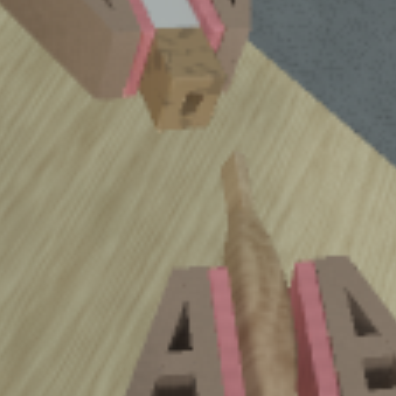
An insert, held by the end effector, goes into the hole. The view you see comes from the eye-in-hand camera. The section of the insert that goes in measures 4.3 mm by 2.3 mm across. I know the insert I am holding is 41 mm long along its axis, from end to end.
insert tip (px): (233, 160)
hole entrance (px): (191, 105)
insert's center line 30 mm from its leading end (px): (263, 351)
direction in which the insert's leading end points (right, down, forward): [-0.08, -0.69, 0.72]
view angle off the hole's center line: 51 degrees
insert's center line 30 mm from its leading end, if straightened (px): (318, 339)
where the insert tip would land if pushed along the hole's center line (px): (206, 104)
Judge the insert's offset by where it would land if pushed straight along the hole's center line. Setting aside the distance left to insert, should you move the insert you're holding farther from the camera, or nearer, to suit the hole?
Nearer
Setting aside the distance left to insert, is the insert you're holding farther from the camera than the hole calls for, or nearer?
Farther
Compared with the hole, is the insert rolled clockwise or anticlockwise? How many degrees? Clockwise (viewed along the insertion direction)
Unclear from this view: probably between 43 degrees clockwise and 1 degree clockwise. I'd look again from closer, or from another side.
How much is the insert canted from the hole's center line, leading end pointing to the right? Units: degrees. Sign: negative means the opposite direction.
13
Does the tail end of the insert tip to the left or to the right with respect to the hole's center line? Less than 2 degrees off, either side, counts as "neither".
left
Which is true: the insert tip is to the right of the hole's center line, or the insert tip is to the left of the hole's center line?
right
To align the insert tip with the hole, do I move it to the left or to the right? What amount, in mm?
left, 2 mm
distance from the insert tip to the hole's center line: 2 mm
